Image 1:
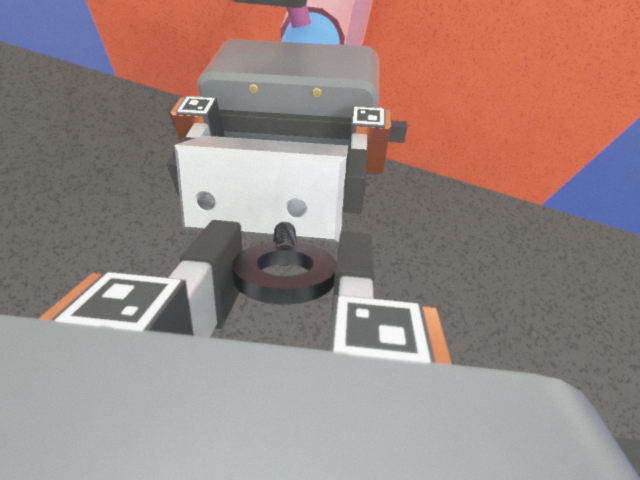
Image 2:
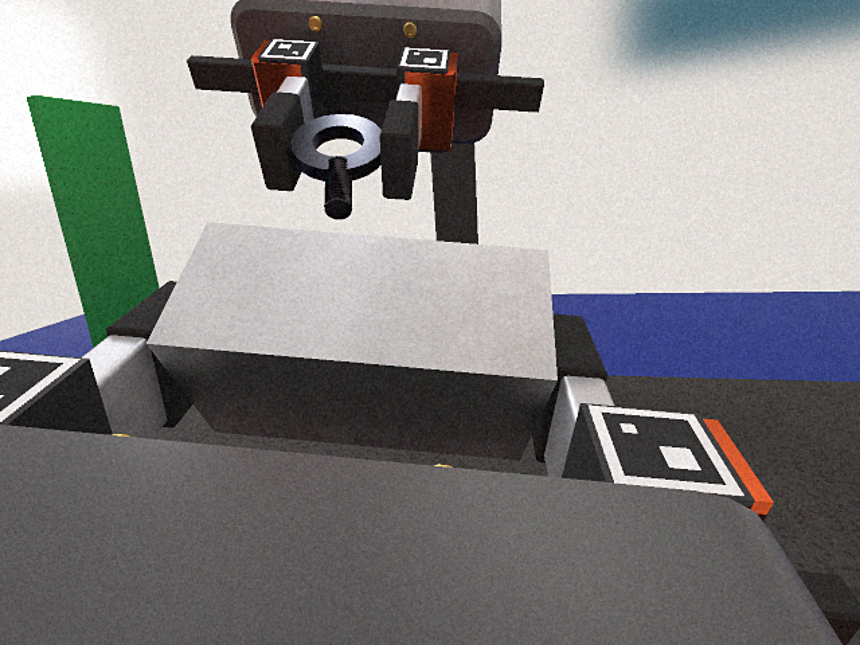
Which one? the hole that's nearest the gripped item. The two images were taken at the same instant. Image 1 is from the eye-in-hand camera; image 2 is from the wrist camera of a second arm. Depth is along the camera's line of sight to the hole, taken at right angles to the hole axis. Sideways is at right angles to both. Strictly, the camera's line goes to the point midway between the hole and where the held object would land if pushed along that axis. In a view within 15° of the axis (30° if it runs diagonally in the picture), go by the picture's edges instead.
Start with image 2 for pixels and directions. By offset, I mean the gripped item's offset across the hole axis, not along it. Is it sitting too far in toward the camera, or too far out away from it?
Too far in toward the camera

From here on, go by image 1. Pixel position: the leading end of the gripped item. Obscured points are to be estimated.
[284, 231]

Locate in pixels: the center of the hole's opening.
[296, 209]

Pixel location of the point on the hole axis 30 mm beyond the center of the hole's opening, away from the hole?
[283, 235]

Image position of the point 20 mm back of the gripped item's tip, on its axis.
[285, 255]

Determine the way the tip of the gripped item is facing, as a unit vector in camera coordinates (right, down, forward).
[-0.09, -0.39, 0.92]

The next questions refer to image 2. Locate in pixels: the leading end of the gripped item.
[338, 210]

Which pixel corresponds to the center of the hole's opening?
[317, 291]

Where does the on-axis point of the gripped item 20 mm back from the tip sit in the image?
[338, 165]

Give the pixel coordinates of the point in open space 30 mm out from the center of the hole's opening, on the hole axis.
[340, 210]

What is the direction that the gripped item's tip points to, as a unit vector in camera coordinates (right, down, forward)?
[0.10, 0.81, -0.58]

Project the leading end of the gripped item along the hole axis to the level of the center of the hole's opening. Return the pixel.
[315, 288]

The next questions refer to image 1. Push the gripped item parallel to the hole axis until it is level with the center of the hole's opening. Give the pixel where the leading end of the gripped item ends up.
[297, 206]

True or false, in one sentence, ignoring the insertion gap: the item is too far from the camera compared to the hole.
False, it is not too far from the camera.

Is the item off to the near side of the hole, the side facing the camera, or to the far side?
near
